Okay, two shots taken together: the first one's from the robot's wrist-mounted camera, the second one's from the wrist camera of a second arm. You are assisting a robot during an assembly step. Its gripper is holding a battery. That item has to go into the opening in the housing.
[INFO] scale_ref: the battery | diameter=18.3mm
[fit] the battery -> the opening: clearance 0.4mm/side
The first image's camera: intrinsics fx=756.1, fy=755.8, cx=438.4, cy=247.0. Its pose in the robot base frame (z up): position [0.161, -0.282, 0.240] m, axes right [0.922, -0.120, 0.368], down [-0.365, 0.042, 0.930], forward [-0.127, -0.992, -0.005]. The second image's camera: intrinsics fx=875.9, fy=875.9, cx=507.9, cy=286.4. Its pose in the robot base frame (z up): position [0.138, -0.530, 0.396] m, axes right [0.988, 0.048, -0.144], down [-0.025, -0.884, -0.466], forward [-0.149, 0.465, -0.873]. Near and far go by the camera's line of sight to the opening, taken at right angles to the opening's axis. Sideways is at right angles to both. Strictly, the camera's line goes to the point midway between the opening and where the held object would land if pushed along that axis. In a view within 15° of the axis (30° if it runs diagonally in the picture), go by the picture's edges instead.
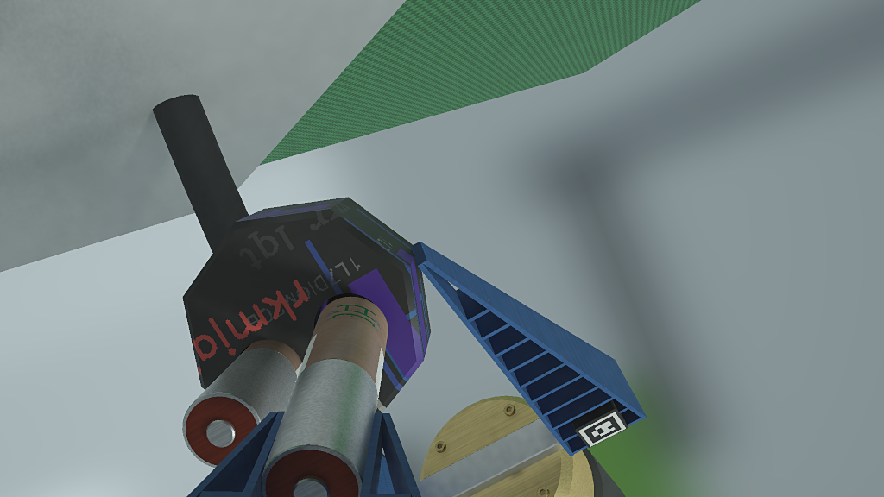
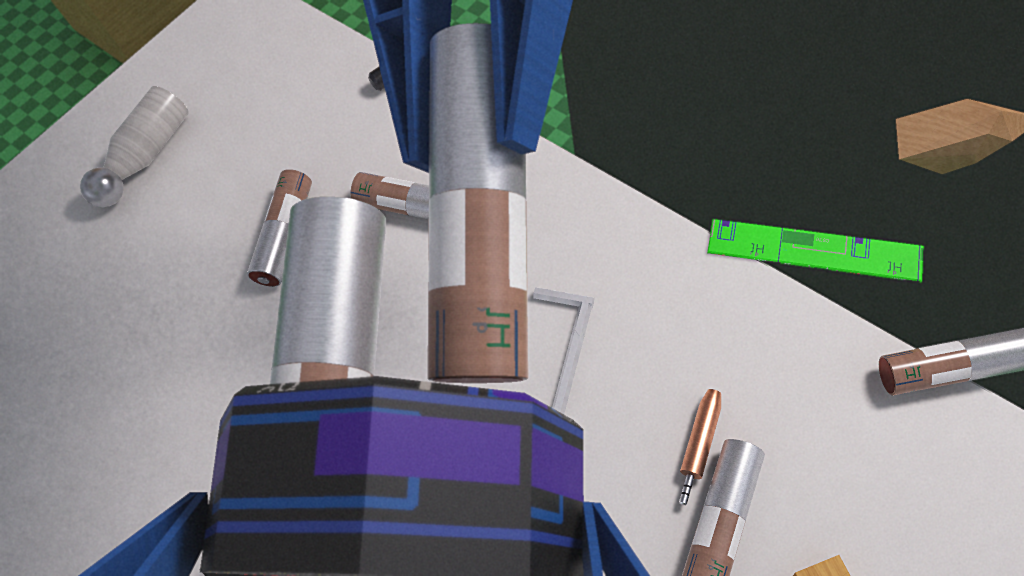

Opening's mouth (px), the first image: (349, 328)
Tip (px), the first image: (352, 328)
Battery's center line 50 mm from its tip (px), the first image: (324, 440)
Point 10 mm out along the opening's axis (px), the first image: (342, 339)
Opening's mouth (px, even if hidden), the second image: (463, 411)
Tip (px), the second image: (477, 380)
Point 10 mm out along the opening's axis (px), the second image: (465, 356)
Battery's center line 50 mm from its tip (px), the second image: (477, 117)
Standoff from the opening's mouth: 5.7 mm
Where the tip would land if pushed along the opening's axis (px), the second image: (476, 412)
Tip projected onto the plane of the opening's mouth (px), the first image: (356, 322)
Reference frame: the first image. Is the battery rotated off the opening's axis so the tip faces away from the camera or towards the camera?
Towards
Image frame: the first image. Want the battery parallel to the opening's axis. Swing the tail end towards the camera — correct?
Yes
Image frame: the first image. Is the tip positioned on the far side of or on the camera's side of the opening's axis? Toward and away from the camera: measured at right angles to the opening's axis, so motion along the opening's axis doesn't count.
Camera's side
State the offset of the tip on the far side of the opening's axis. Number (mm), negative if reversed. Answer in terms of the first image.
-2.4
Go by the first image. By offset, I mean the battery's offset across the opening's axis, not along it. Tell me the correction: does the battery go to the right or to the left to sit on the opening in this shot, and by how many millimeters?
To the left, 0.8 millimeters
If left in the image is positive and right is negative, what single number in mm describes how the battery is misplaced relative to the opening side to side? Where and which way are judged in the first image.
-0.8 mm
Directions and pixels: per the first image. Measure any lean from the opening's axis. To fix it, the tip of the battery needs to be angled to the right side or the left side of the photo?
It needs to be angled to the right side.
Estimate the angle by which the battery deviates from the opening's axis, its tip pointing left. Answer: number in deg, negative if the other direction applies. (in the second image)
-2
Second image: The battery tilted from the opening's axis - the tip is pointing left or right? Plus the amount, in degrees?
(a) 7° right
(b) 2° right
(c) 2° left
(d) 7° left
b
